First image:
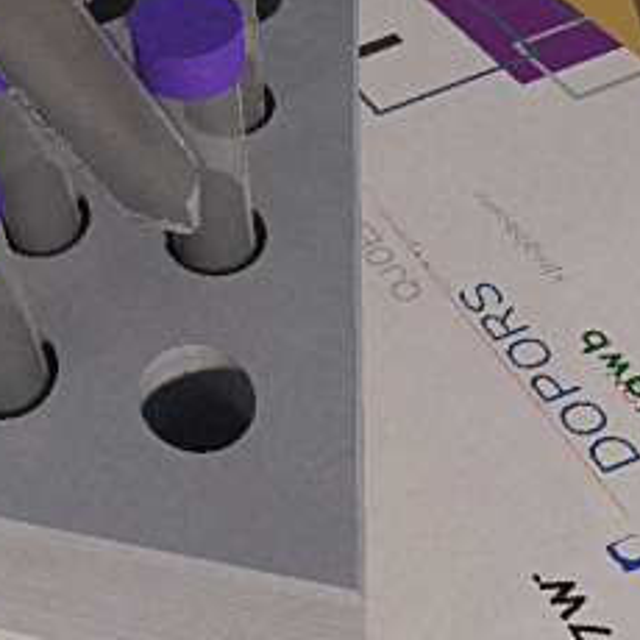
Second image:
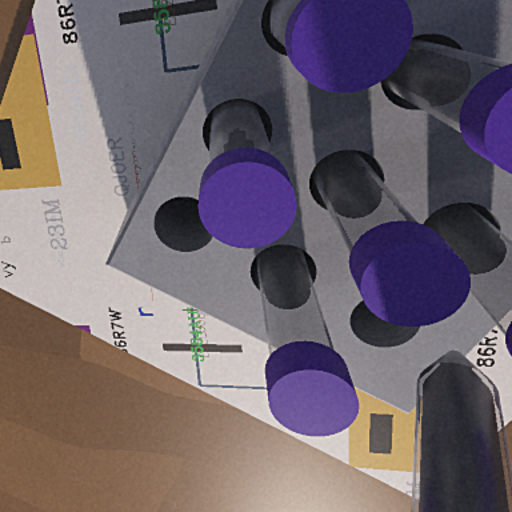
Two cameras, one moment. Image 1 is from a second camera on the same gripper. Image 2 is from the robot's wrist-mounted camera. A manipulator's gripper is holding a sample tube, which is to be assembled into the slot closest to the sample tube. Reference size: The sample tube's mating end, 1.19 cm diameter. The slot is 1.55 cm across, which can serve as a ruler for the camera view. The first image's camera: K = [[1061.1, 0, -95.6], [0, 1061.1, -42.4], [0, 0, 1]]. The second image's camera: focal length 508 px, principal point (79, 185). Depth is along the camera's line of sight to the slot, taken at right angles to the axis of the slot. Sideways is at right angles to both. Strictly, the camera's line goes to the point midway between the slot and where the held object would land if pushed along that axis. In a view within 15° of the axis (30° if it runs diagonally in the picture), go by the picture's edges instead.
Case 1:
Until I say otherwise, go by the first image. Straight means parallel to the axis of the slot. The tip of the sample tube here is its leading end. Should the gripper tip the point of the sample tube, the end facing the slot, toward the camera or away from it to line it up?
Toward the camera
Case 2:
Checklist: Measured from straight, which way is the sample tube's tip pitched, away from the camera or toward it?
The tip is pitched 4° away from the camera.
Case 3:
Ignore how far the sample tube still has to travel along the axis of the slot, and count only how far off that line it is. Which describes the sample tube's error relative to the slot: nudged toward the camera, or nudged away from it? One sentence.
It's nudged away from the camera.
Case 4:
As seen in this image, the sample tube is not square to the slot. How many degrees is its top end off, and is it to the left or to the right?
18 degrees, to the left
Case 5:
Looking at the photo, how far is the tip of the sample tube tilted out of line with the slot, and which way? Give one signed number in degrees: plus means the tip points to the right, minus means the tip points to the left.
18°
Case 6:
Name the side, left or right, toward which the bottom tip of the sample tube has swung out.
right
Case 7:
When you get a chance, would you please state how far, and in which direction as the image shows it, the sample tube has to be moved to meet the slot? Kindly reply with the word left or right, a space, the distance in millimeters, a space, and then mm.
left 3 mm
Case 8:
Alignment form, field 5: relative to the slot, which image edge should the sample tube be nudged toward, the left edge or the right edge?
Left edge
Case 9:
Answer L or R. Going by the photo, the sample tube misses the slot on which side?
R
